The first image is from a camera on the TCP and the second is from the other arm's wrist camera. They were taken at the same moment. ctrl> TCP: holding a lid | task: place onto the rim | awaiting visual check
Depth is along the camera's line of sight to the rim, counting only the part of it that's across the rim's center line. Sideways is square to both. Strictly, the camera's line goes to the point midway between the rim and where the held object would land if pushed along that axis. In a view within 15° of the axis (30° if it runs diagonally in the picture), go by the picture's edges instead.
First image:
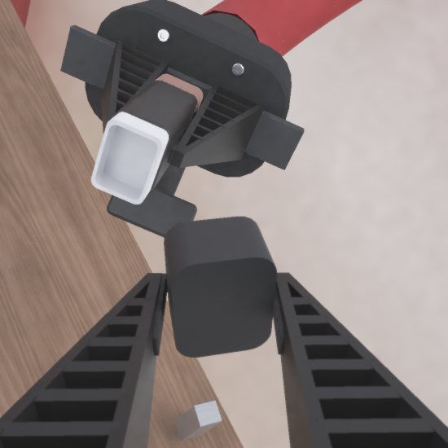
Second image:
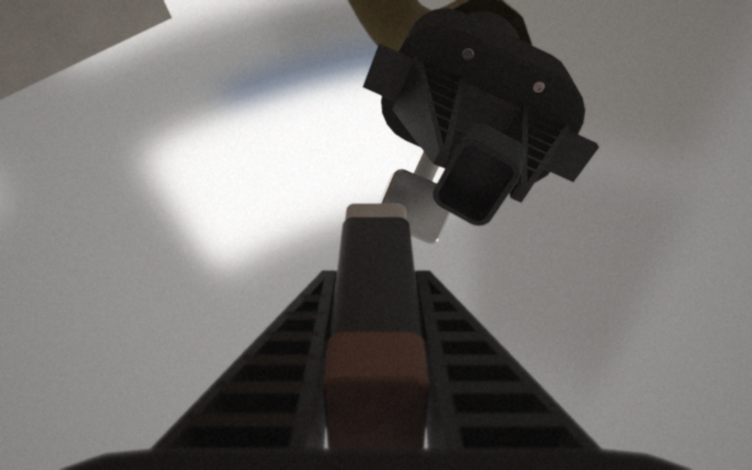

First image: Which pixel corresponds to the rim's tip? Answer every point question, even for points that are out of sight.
(125, 163)
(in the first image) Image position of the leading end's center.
(212, 266)
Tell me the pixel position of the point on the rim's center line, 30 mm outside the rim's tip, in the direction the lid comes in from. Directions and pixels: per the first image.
(88, 206)
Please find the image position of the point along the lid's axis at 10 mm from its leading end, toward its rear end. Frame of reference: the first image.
(219, 293)
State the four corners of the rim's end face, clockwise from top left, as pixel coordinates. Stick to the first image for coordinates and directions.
(108, 116), (164, 140), (140, 207), (89, 185)
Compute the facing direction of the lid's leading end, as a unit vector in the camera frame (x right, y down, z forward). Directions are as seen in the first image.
[-0.20, -0.60, 0.78]
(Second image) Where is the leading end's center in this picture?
(474, 185)
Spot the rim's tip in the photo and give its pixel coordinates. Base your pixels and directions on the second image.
(375, 237)
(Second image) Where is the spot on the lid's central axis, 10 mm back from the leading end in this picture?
(479, 172)
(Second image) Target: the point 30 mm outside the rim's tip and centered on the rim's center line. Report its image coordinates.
(375, 190)
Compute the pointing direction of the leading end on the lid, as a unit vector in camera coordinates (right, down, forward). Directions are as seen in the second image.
[-0.36, 0.51, -0.78]
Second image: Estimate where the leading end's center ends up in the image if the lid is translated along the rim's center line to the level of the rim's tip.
(492, 233)
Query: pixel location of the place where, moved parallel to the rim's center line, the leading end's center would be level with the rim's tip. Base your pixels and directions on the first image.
(228, 213)
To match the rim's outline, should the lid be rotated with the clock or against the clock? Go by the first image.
with
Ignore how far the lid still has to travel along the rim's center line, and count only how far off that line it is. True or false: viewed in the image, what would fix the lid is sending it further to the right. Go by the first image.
False
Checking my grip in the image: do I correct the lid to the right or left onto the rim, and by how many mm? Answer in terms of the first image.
Left, 33.7 mm
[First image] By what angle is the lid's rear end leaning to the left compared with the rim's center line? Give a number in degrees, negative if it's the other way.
-21
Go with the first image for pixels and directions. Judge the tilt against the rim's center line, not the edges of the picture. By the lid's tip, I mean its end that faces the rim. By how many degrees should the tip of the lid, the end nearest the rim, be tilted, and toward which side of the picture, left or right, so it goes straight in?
21° to the right
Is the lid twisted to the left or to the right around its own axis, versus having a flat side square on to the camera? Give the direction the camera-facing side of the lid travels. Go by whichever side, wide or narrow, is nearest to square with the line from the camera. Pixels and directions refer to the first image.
Right
